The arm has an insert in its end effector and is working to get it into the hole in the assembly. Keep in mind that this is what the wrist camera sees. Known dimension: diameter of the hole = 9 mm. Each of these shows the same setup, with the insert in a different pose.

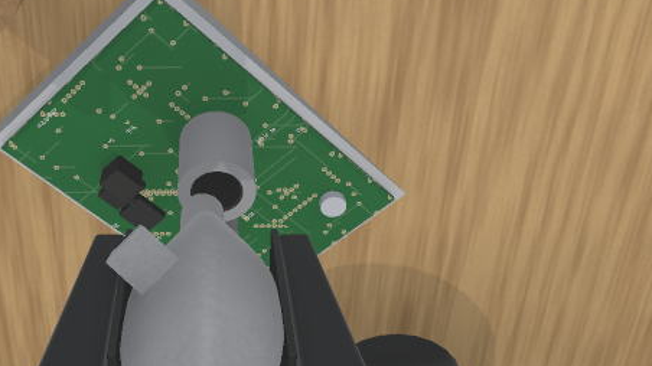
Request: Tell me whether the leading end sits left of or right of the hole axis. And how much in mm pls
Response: left, 2.7 mm
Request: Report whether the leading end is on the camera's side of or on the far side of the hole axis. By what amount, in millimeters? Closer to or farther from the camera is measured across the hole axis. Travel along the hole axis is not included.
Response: far side, 2.5 mm

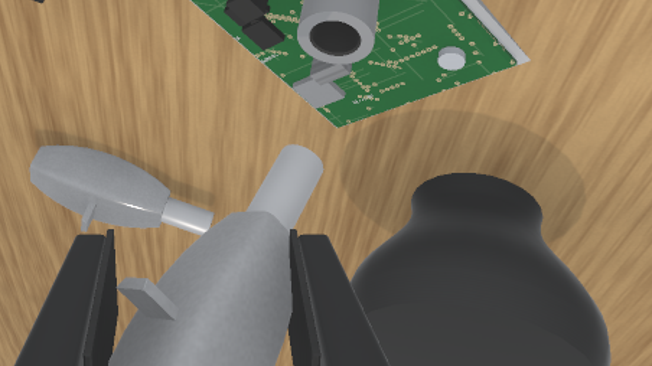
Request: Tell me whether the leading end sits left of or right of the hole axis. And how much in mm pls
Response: left, 1.9 mm
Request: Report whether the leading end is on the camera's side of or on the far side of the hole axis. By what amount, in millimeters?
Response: far side, 3.1 mm

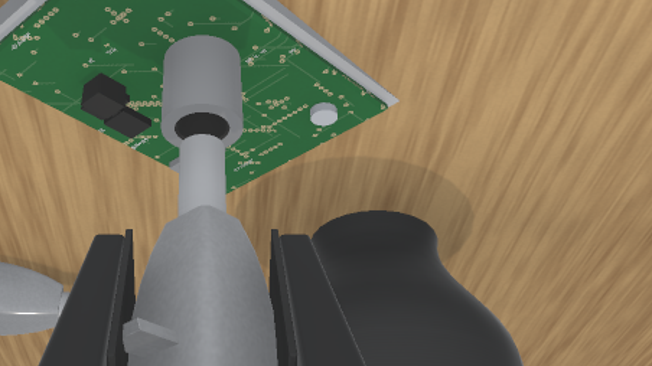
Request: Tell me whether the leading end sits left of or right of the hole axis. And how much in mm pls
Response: 0.0 mm
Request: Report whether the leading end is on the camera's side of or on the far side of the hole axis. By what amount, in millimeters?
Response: 0.0 mm

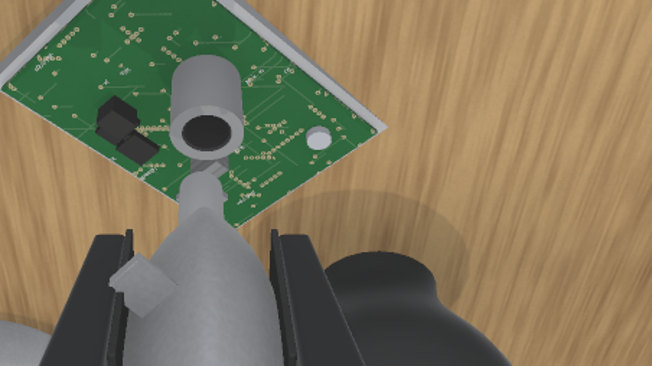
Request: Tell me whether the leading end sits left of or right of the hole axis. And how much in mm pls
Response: left, 1.2 mm
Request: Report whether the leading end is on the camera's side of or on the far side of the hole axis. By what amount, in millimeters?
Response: far side, 1.3 mm

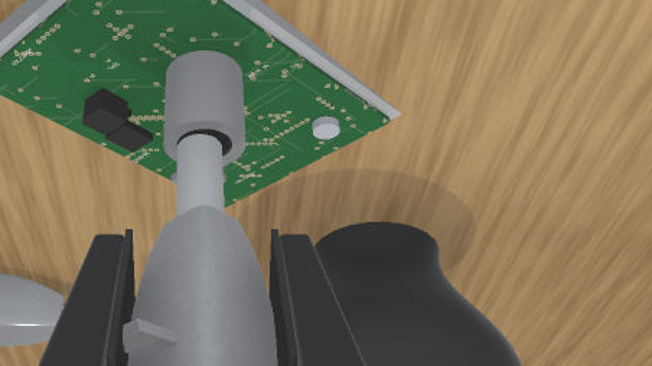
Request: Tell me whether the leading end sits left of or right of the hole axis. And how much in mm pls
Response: left, 0.9 mm
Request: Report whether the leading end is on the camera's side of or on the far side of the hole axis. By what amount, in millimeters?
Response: camera's side, 1.6 mm

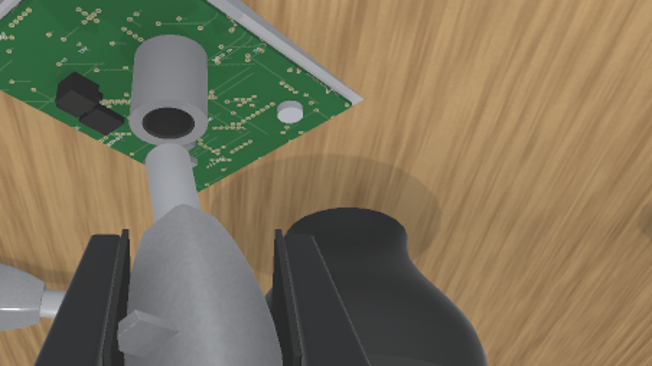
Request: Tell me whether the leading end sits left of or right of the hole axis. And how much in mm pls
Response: 0.0 mm
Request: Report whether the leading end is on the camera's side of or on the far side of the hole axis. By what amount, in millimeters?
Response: camera's side, 1.4 mm
